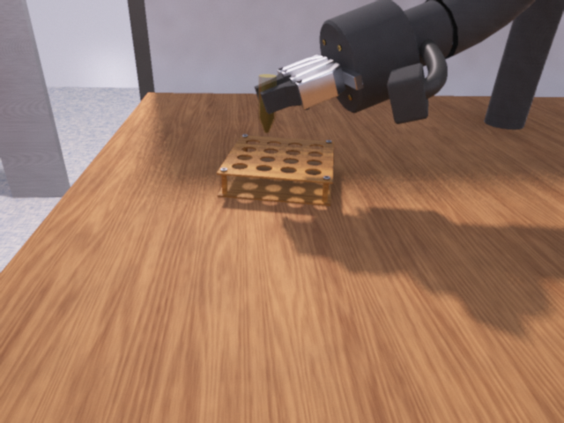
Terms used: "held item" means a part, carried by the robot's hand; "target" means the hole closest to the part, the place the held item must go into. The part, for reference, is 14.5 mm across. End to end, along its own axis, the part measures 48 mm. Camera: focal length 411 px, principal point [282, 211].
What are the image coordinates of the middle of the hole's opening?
[264, 168]

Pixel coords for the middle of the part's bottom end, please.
[266, 132]

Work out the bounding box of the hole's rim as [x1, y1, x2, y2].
[255, 164, 272, 171]

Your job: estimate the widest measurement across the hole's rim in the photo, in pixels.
17 px

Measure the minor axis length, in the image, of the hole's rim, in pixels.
6 px

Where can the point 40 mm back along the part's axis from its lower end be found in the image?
[267, 86]

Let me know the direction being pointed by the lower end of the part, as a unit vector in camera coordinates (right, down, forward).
[-0.03, 0.88, 0.48]

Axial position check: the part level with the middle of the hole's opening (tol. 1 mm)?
no

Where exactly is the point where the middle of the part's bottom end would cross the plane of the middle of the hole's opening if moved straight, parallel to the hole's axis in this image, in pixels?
[266, 166]

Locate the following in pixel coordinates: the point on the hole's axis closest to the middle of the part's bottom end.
[264, 133]

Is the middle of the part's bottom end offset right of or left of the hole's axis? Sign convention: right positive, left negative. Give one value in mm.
+2

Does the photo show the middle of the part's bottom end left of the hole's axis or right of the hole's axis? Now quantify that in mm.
right, 2 mm

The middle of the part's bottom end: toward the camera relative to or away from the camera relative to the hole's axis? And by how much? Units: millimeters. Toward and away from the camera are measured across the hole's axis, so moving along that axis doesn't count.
Hard to tell from this view: somewhere between 5 mm toward and 6 mm away. A closer look or another angle would help.

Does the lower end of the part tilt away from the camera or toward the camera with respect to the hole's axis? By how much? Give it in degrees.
0°

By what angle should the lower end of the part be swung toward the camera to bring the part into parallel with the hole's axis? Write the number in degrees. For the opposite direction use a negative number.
0

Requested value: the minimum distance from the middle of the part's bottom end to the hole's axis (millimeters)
3 mm

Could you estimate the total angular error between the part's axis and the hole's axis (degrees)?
0°
